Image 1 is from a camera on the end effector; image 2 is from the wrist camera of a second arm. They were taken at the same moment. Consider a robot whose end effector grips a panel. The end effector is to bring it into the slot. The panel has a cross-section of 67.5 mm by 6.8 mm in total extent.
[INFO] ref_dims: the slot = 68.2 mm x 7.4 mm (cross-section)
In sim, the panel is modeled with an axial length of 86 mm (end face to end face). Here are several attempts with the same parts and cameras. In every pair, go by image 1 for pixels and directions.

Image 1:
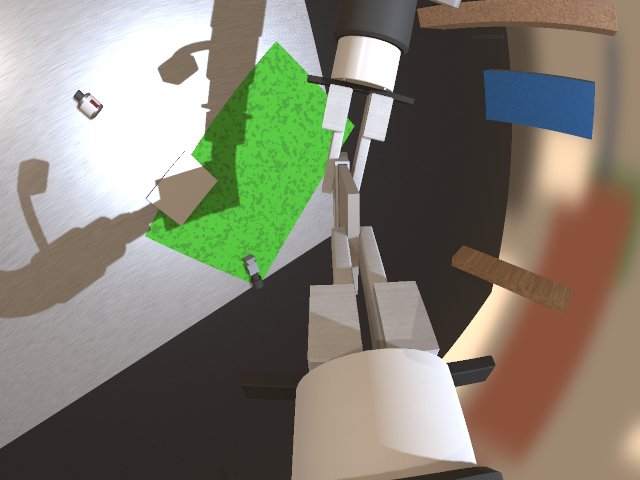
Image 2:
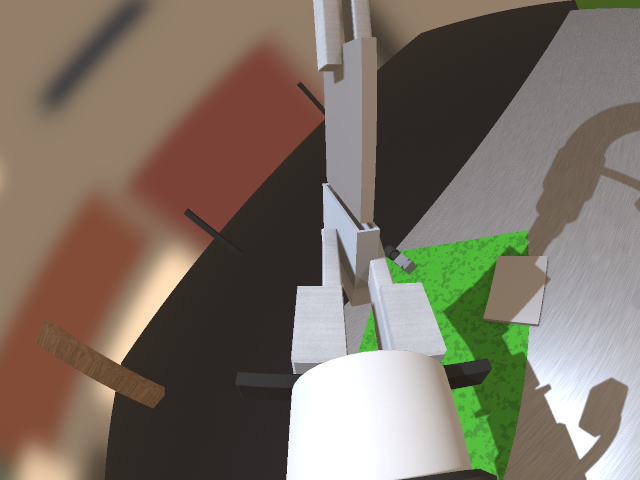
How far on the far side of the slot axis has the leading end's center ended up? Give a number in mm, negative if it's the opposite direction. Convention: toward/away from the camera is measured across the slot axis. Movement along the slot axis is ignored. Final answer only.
0
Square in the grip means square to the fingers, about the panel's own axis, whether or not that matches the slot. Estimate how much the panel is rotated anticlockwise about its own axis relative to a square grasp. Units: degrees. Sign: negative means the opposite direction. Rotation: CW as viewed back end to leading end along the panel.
0
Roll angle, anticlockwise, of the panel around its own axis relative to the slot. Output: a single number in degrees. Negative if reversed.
0
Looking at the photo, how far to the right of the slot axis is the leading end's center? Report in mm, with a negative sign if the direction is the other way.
0
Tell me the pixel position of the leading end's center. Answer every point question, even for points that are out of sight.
(343, 203)
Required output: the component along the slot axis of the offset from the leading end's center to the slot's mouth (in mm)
3 mm

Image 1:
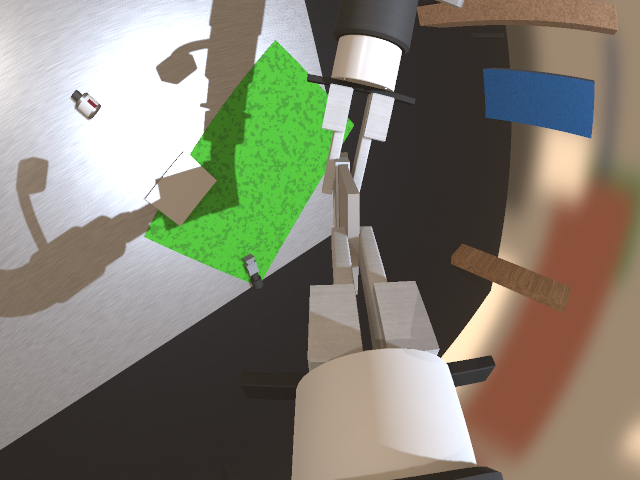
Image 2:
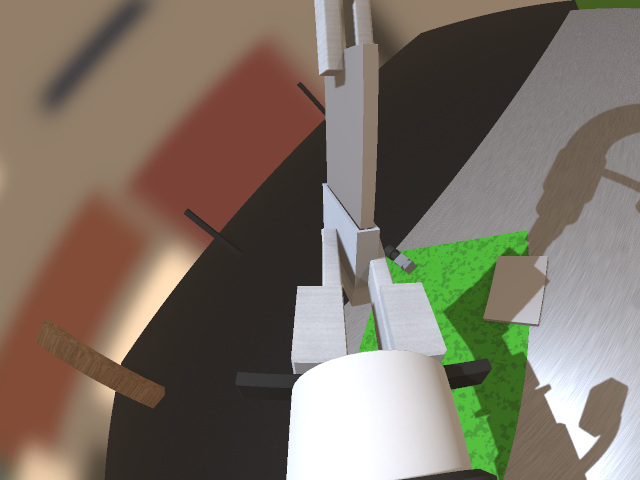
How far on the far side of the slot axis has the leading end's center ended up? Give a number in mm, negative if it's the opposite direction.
0
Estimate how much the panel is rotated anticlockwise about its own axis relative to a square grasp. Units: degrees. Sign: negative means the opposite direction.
0
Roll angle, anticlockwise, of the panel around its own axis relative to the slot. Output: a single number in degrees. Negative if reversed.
0
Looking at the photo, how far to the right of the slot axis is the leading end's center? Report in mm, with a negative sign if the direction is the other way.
0
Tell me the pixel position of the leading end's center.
(343, 203)
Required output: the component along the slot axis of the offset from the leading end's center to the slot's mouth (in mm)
0 mm
